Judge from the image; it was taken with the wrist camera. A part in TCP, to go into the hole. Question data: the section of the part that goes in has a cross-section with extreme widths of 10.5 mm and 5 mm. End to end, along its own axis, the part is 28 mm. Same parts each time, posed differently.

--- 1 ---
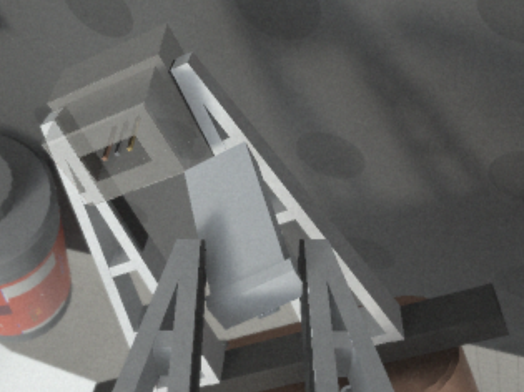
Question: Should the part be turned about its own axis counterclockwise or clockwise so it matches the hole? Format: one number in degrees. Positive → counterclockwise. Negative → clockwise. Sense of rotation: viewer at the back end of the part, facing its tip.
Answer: 0
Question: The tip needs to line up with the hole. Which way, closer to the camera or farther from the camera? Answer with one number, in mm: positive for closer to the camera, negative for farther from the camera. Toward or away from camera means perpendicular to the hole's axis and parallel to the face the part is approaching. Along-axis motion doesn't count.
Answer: -7.2
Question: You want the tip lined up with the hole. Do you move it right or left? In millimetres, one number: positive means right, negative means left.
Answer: -16.7
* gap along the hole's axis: 5.2 mm

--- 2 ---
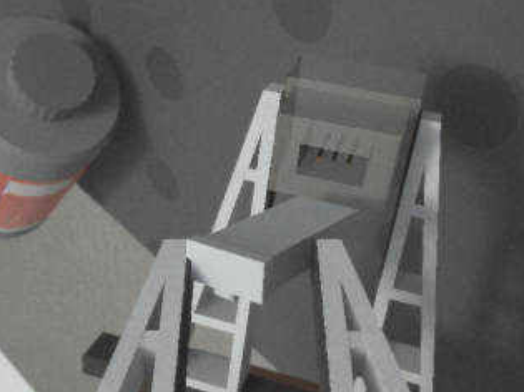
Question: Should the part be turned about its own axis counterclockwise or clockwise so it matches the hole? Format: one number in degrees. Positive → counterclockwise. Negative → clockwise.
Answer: -8
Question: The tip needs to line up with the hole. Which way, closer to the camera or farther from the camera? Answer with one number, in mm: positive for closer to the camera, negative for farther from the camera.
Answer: 4.7
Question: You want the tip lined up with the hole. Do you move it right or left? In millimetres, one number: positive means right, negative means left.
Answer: -2.4
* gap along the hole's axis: 7.4 mm

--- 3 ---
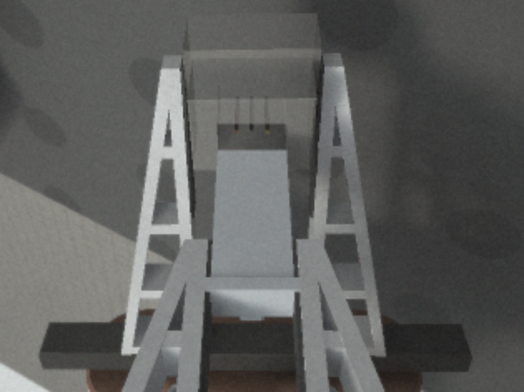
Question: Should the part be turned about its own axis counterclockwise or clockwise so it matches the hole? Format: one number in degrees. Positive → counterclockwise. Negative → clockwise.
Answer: 0
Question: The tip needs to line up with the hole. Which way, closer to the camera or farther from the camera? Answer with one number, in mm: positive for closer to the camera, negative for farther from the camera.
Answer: 0.0
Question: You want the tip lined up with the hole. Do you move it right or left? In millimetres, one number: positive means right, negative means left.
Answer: 0.0
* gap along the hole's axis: 6.0 mm

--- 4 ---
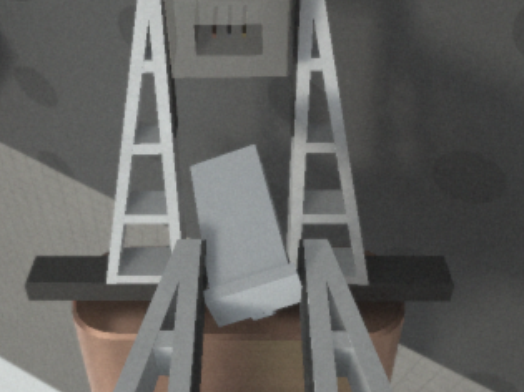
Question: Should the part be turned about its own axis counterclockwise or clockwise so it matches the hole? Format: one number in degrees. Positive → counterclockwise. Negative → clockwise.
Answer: -16
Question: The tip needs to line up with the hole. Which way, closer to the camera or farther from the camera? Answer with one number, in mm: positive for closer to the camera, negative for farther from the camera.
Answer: 10.8
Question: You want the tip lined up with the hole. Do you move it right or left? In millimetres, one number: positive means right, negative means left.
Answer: -0.5
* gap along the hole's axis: 18.6 mm

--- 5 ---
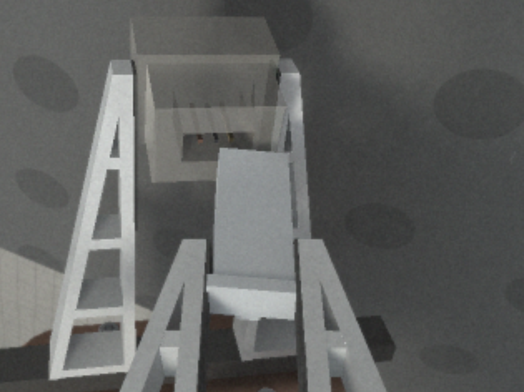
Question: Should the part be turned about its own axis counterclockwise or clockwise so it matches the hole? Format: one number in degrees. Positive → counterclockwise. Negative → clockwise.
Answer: -1
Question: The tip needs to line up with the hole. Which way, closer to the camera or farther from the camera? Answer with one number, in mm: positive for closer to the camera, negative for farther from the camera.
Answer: 2.7
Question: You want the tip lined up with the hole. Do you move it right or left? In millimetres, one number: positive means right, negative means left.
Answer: -4.5
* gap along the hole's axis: 2.5 mm

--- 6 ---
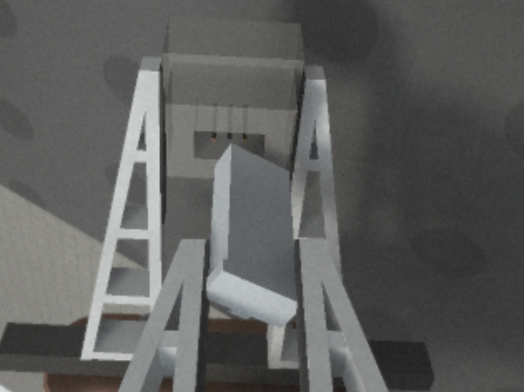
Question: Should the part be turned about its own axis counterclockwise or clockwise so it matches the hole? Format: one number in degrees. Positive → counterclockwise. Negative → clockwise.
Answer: 27
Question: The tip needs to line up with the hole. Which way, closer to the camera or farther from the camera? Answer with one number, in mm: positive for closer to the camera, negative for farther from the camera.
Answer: 1.7
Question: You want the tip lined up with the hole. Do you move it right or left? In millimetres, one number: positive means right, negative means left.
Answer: -3.7
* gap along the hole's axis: 2.9 mm

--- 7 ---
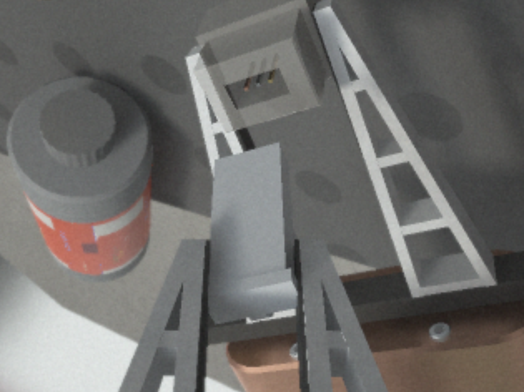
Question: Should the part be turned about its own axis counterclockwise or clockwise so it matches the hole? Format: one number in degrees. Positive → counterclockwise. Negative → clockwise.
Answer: 5
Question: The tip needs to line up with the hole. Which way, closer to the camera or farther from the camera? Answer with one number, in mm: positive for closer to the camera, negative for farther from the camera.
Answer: -3.2
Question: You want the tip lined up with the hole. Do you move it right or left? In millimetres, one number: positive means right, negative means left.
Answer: -2.2
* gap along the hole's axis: 24.8 mm

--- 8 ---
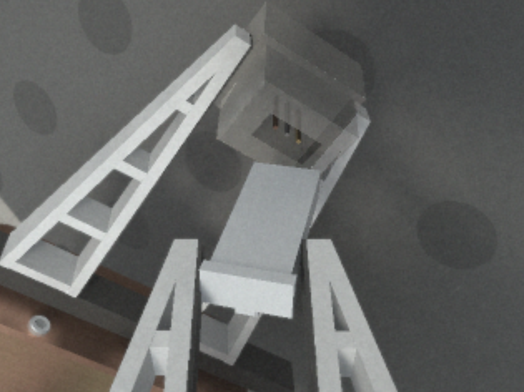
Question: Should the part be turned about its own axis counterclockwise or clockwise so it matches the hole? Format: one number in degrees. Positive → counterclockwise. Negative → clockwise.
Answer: -35
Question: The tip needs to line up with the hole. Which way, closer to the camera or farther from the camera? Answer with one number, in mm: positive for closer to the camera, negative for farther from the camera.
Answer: -1.8
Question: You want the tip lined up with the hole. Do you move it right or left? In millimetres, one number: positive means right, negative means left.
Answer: 0.0
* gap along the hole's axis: 12.7 mm
